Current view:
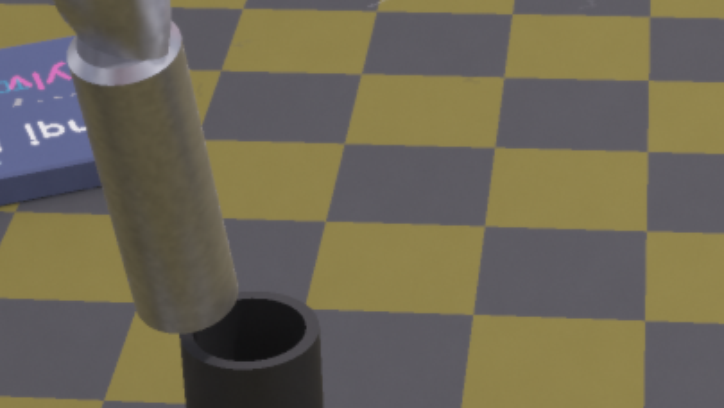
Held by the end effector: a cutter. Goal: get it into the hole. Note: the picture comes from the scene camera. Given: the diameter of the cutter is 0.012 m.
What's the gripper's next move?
Tilt the cutter's upper end 6 deg to the right and 12 deg away from the viewer, pivoting on its leading end. Move the cutter 7 mm to the right and 1 mm away from the viewer. Then slide it straight in.

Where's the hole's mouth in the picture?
(249, 329)

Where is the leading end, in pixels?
(188, 302)

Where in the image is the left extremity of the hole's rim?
(192, 333)

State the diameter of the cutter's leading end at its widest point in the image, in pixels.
84 px

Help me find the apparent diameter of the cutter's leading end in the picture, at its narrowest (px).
58 px

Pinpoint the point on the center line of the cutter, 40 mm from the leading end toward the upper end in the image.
(120, 32)

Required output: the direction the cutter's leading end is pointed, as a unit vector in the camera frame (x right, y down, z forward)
[0.12, 0.71, 0.69]

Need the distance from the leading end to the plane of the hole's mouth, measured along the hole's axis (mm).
5 mm

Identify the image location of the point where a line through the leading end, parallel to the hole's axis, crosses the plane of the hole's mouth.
(191, 337)

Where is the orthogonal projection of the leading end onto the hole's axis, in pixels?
(247, 294)
